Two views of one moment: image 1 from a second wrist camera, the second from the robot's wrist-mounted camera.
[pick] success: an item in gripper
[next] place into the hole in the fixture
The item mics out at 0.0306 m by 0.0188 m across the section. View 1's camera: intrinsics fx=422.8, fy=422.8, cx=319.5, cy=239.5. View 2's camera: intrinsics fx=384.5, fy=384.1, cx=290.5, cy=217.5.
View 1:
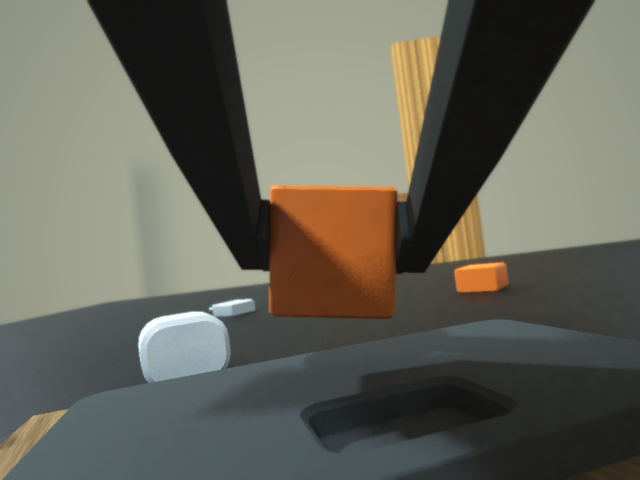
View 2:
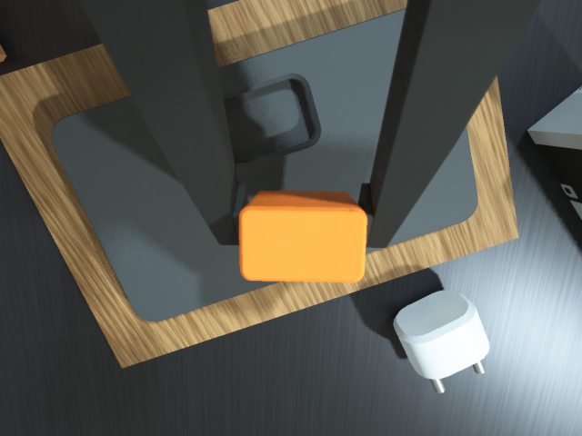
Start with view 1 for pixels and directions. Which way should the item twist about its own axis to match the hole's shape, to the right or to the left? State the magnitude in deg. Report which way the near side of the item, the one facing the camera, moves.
18° right
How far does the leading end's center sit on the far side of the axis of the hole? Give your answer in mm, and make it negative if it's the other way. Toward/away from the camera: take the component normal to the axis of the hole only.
+29
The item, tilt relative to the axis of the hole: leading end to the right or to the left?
left
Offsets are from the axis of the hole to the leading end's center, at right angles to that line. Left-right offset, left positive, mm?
13 mm
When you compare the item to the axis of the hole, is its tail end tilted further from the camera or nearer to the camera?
nearer
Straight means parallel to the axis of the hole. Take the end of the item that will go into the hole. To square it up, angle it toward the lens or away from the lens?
Toward the lens
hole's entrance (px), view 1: (403, 407)
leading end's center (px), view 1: (331, 310)
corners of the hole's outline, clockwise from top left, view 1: (302, 408), (449, 375), (521, 406), (335, 454)
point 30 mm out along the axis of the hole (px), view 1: (383, 248)
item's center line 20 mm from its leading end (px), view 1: (332, 233)
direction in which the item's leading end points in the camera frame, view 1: [-0.01, 1.00, 0.05]
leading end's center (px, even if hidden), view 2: (302, 219)
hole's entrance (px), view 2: (263, 123)
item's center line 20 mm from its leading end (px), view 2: (302, 234)
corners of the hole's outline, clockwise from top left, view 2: (203, 105), (302, 74), (320, 139), (226, 169)
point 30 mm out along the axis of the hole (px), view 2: (267, 127)
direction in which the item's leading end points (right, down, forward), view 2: [0.03, -0.20, 0.98]
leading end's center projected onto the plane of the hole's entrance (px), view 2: (296, 207)
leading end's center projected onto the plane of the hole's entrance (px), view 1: (339, 370)
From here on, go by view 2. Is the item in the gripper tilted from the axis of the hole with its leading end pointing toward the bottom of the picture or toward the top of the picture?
down
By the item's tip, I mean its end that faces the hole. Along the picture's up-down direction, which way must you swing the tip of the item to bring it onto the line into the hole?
Upward
